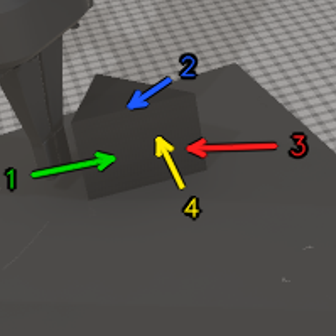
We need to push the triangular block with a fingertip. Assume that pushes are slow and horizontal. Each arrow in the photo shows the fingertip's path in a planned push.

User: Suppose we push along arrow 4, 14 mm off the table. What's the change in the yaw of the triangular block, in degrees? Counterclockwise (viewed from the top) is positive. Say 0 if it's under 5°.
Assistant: 45

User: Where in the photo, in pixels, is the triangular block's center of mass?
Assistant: (128, 134)

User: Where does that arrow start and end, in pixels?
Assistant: From (181, 186) to (159, 139)
